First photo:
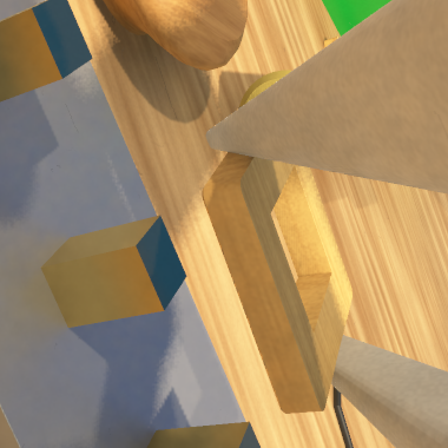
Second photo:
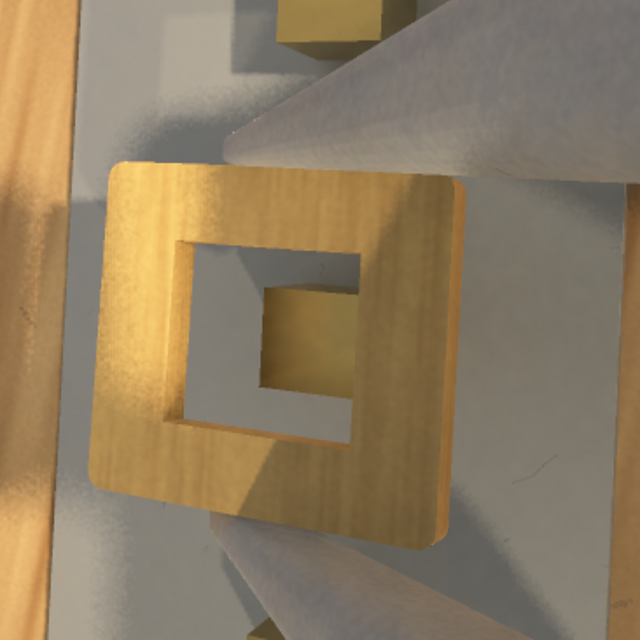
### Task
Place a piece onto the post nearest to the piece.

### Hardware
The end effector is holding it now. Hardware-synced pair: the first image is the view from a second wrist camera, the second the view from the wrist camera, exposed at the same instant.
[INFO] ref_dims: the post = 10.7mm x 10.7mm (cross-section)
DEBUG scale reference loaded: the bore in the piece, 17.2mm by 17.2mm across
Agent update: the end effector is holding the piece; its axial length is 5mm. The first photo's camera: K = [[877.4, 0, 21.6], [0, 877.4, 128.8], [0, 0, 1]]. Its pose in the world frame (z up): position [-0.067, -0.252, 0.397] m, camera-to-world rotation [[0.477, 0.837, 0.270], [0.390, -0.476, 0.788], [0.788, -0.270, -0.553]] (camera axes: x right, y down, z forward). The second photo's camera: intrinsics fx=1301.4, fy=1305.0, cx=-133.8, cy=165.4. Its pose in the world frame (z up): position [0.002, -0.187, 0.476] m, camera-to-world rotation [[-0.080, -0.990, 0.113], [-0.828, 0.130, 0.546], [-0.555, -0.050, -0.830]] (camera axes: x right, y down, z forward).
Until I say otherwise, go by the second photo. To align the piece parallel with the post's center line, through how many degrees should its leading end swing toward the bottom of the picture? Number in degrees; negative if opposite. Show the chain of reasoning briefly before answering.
Leading end at (276, 339)
10 mm back along its center line: (239, 341)
If it were straight, that would be at (243, 346)
The difference has a component of 6.4 px toward the top of the picture
At about 11.59 px/mm, that's 6.4 / 11.59 = 0.6 mm
Its rear end leans asin(0.6 / 10) = 3° that way, so its leading end points toward the bottom of the picture
So: -3
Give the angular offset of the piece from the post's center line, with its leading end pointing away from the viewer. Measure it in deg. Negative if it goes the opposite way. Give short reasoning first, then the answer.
If it were straight, the piece would be seen about 17° from end-on
It's seen about 18° from end-on
Its rear end leans 18 - 17 = 1° away from the viewer, so its leading end points toward the viewer
So: -1
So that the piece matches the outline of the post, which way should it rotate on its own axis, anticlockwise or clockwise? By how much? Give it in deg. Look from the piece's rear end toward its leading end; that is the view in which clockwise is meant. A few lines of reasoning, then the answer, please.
Across its leading end, its midline runs from (265, 511) to (286, 171)
Matched to the post, that would run from (265, 511) to (286, 171)
So it's rolled about 0°
So: 0°
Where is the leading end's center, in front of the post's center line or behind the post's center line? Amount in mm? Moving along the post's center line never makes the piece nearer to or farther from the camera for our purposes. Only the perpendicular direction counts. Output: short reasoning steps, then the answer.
The second photo: leading end at (276, 339), post at (312, 342)
The first photo: leading end at (267, 251), post at (162, 261)
Let g be the gap along the axis, d the offset away from the second photo's camera, and s the offset downward in the second photo
s ≈ -1.0 mm
In the second photo it looks 3.1 mm out along the axis: 0.27 g + 0.96 d + 0.01 s = 3.1
In the first photo it looks 14.5 mm out along the axis: 0.89 g + 0.35 d - 0.3 s = 14.5
Solving: g = 16.5 mm, d = -1.4 mm
So: 1.4 mm in front
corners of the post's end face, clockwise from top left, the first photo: (160, 215), (186, 276), (164, 310), (135, 245)
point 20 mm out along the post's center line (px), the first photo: (289, 234)
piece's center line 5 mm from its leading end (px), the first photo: (303, 245)
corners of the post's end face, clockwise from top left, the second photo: (264, 287), (368, 296), (363, 400), (259, 387)
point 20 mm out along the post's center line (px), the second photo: (254, 356)
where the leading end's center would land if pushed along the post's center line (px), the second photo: (322, 330)
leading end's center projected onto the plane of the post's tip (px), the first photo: (163, 272)
